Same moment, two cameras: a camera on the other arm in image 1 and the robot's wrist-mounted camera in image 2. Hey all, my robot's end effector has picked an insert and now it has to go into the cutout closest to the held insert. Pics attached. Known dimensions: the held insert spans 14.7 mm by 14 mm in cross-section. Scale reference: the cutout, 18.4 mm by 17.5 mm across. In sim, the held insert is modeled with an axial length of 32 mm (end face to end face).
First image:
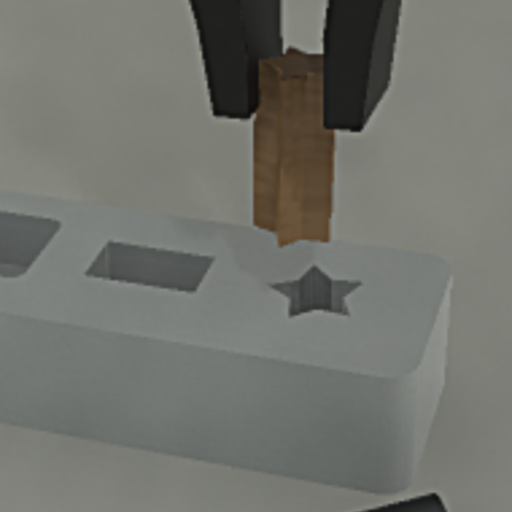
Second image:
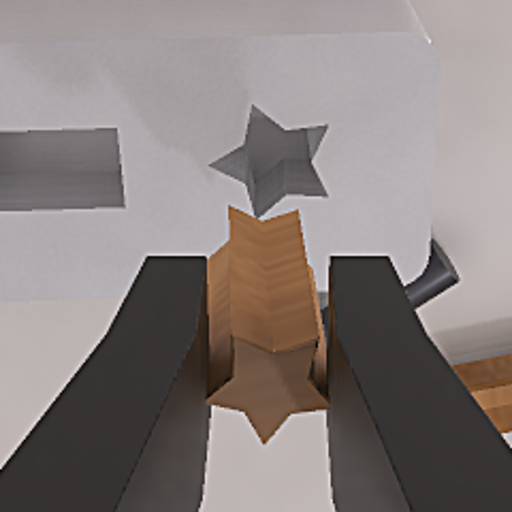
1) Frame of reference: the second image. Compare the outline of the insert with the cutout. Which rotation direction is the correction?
Clockwise

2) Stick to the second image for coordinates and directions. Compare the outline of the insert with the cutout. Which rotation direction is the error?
Counterclockwise

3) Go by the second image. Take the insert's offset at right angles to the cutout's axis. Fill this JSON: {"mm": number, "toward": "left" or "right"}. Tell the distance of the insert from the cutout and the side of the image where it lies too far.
{"mm": 3, "toward": "left"}

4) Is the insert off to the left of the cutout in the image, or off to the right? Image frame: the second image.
It's off to the left.

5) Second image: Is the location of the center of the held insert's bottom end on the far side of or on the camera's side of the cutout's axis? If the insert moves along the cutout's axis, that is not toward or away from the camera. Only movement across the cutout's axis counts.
far side

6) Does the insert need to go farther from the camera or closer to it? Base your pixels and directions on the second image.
Closer to the camera, by 5 mm.

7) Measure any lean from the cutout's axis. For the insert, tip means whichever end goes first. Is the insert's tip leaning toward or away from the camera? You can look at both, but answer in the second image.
It's leaning away from the camera.

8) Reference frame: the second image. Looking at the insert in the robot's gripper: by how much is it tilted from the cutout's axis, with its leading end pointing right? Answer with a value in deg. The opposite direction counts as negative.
-1.0
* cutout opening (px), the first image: [316, 292]
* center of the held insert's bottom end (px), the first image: [295, 228]
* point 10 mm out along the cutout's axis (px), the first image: [316, 248]
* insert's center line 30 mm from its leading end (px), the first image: [300, 74]
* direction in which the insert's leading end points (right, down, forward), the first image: [-0.02, 0.85, 0.53]
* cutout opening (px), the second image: [274, 163]
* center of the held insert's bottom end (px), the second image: [259, 249]
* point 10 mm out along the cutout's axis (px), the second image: [277, 193]
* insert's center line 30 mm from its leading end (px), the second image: [269, 376]
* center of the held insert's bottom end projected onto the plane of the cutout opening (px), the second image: [257, 194]
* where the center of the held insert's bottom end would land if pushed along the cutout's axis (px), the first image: [295, 304]

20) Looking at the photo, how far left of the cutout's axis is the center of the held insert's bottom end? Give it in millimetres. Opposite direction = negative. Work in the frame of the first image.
4
